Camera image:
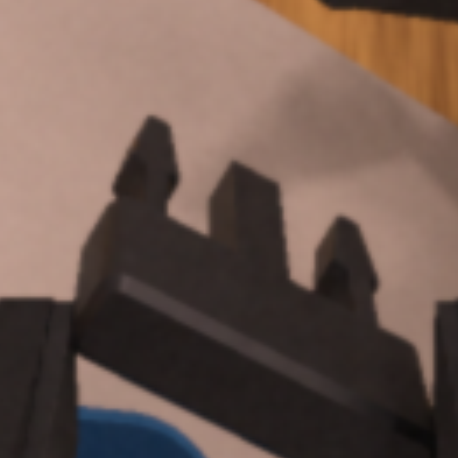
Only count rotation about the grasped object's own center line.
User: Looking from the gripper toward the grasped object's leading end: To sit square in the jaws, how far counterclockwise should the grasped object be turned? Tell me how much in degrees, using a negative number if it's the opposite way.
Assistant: 29.9

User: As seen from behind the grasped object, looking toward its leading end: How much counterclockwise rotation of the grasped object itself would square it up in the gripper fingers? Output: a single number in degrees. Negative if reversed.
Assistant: 29.9

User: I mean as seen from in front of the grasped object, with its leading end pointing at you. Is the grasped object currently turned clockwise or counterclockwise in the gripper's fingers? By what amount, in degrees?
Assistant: counterclockwise, 29.9 degrees

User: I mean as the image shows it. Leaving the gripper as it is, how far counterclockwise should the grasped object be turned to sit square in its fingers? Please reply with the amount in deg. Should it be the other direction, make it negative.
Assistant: 29.9
